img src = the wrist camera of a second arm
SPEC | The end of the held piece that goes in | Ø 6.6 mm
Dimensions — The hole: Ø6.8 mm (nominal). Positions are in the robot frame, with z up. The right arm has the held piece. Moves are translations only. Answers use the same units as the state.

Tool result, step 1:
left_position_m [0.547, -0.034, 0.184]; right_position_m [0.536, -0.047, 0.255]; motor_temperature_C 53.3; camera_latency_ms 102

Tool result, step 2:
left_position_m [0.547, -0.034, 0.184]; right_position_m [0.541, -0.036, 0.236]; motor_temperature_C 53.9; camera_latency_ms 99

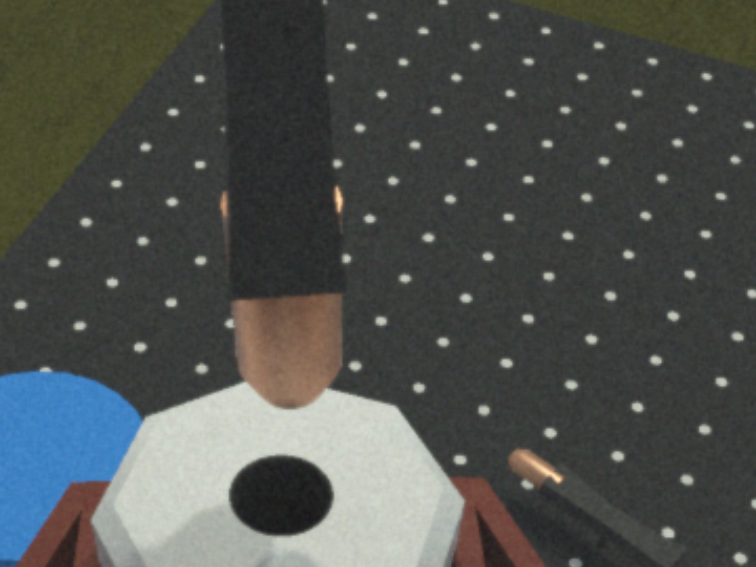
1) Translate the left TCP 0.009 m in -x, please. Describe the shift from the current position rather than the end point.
[-0.009, 0.000, 0.000]
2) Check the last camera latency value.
99 ms
